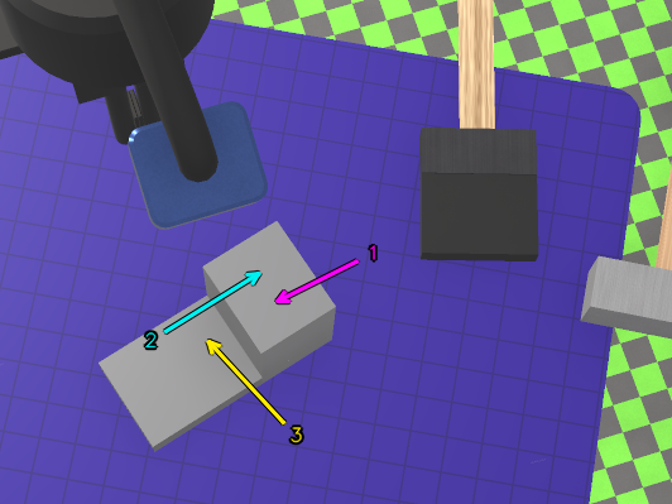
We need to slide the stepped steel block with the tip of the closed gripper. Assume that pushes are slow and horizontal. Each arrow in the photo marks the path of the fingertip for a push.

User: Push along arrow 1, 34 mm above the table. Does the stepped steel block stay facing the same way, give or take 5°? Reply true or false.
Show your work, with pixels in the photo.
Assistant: The push goes from [356, 261] to [277, 301].
In the photo, it goes mostly left.
The center of mass is at [247, 321]. Projected to the push's height, it's at [247, 316].
The push's line passes through the center of mass.
Pushing left, through the center of mass, slides it with almost no turn.
Answer: true
